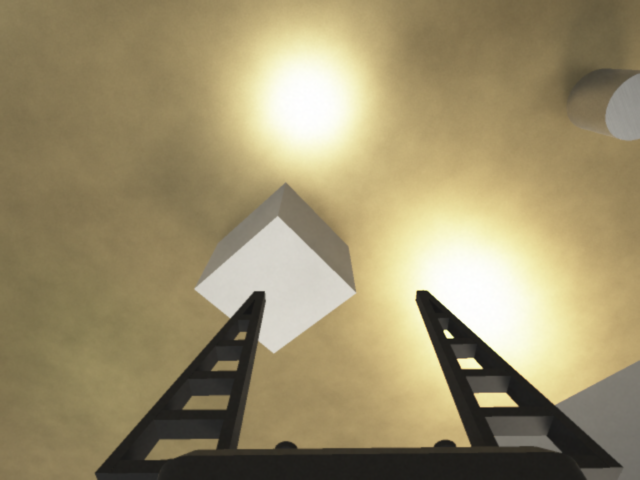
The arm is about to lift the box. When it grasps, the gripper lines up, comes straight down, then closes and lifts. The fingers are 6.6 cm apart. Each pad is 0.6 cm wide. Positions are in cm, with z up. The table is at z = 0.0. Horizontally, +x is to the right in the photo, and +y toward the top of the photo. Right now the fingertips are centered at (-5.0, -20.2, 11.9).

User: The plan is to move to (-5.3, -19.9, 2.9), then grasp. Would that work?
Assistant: No.

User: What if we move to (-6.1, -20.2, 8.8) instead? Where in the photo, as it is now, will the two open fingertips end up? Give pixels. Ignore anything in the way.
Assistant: (251, 262) and (381, 261)

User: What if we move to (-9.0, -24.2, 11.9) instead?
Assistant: (188, 365) and (325, 364)

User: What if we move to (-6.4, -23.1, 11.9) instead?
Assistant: (240, 348) and (380, 346)

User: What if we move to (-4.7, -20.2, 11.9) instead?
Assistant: (272, 296) and (422, 295)

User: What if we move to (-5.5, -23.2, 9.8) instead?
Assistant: (263, 322) and (390, 321)

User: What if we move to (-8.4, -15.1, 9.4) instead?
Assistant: (187, 166) and (338, 165)

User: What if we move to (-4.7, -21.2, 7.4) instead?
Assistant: (280, 265) and (399, 264)

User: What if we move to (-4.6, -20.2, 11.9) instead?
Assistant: (275, 296) and (425, 295)
